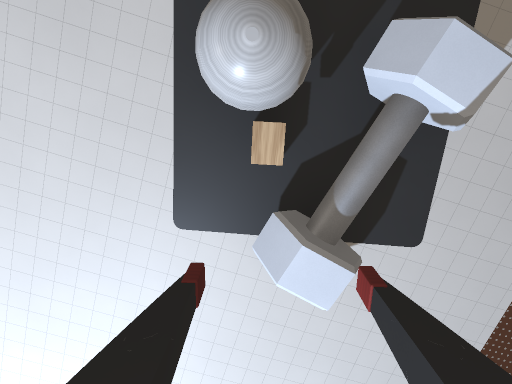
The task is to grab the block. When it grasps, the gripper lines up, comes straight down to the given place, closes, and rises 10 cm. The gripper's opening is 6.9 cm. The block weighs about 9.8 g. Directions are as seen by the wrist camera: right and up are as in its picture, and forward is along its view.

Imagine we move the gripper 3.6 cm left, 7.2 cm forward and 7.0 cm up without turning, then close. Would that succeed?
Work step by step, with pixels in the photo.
Open fingertips: [173, 146] and [270, 147]
Their height above the table: 1.4 cm
Way in: a finger hits the block at [279, 141].
Answer: No
